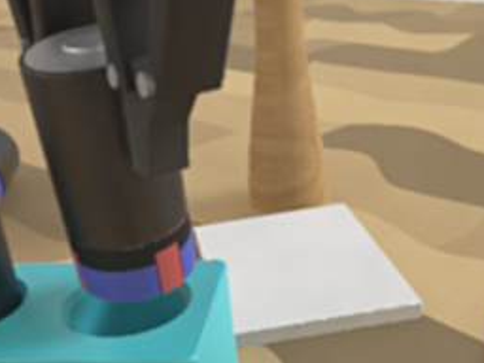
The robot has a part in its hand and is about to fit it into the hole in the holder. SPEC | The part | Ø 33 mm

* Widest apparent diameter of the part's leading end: 119 px
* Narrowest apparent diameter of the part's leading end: 65 px
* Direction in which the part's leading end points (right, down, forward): [0.14, 0.76, 0.64]
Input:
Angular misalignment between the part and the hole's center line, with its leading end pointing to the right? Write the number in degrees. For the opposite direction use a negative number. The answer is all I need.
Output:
+2.4
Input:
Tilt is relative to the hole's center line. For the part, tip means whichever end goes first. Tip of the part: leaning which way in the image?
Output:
Right
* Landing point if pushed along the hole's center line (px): (142, 296)
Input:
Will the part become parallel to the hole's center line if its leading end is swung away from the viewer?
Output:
No
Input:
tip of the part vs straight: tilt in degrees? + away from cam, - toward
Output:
+7.1°
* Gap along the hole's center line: 9.5 mm
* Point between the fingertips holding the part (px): (119, 148)
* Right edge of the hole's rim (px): (184, 291)
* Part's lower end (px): (137, 266)
